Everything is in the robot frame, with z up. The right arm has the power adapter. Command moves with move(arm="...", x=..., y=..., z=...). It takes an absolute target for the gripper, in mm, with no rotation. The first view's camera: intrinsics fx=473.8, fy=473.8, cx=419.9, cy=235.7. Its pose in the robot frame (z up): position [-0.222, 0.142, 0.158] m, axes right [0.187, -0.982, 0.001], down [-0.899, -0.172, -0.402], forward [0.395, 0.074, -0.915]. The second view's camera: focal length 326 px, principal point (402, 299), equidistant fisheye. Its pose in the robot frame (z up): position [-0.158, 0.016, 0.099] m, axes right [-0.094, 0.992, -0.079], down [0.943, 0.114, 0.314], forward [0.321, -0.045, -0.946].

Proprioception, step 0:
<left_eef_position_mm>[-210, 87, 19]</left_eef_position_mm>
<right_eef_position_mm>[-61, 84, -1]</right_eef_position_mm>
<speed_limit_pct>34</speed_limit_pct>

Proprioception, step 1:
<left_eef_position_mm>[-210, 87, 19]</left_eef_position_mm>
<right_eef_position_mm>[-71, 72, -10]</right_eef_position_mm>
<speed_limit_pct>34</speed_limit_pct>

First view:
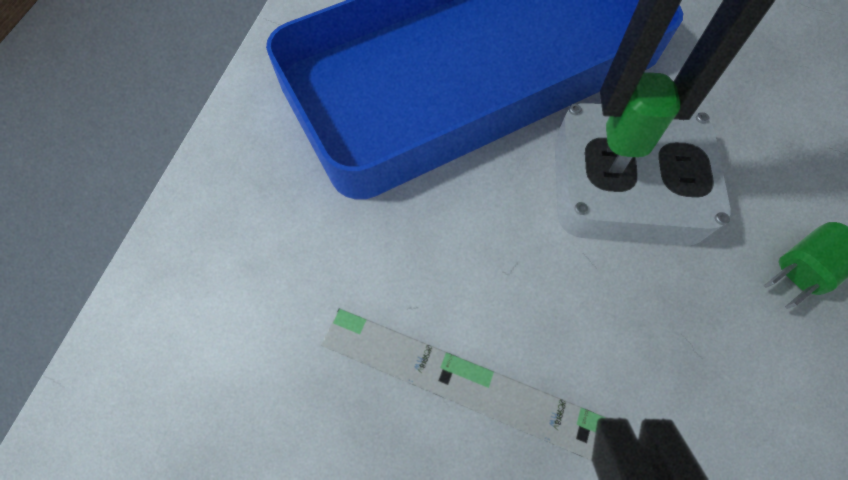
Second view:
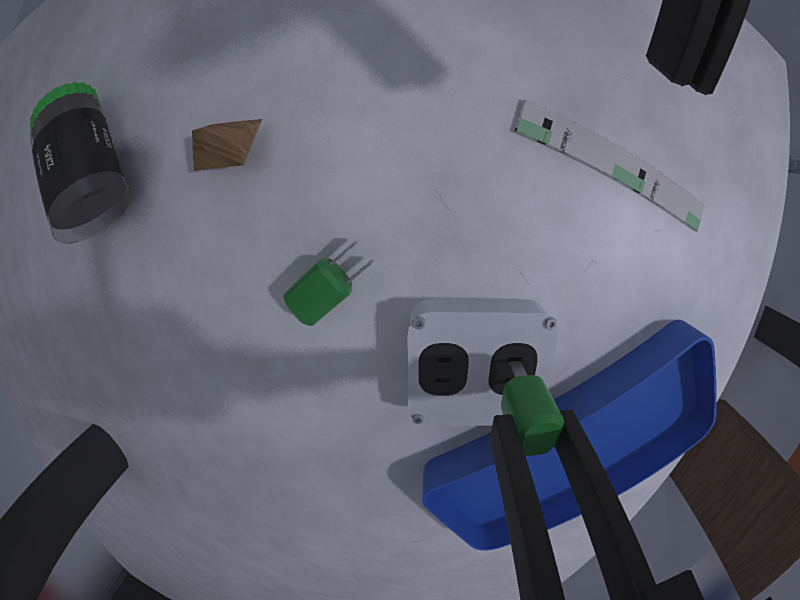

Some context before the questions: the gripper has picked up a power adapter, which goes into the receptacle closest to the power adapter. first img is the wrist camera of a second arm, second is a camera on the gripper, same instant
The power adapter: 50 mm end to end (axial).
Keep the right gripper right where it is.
move(arm="right", x=-71, y=72, z=-10)
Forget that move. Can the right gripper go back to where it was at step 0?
move(arm="right", x=-61, y=84, z=-1)
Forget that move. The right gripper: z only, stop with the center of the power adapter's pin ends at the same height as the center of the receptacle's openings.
move(arm="right", x=-71, y=72, z=-12)
